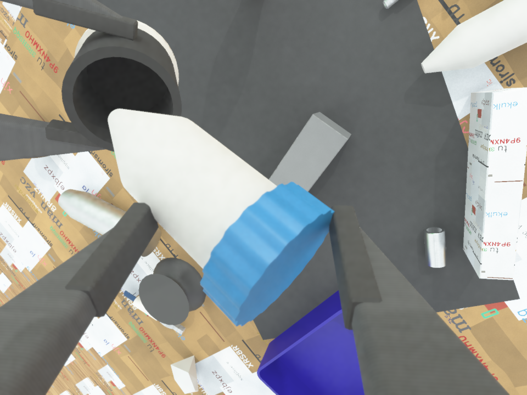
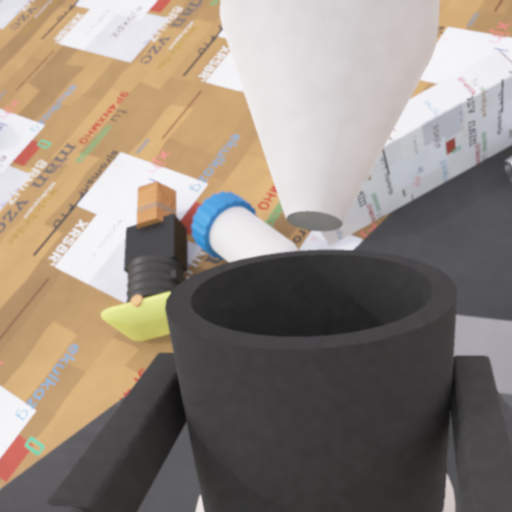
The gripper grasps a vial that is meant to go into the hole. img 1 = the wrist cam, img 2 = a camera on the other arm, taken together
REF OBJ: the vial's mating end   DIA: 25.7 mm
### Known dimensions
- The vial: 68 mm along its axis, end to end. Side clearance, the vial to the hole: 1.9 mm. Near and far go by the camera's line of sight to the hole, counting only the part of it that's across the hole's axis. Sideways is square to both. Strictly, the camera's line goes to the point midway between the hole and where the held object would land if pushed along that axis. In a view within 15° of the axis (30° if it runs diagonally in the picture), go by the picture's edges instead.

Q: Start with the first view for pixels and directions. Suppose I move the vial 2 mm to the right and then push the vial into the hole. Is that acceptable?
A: No. Tilt the vial's rear end 33° to the left, pivoting on its tip. Then make that move, and slide it straight in.
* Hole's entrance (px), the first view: [125, 105]
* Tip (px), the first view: [118, 118]
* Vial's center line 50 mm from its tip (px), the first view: [231, 218]
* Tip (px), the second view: [314, 221]
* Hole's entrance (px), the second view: [313, 287]
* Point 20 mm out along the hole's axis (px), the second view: [303, 112]
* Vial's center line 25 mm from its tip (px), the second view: [331, 23]
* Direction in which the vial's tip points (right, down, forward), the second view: [-0.07, 0.99, -0.13]
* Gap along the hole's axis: 9 mm
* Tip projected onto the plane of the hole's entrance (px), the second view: [318, 292]
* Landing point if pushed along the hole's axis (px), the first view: [119, 107]

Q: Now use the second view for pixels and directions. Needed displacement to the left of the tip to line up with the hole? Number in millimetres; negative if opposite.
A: 1

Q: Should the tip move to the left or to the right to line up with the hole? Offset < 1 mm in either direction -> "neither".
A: neither
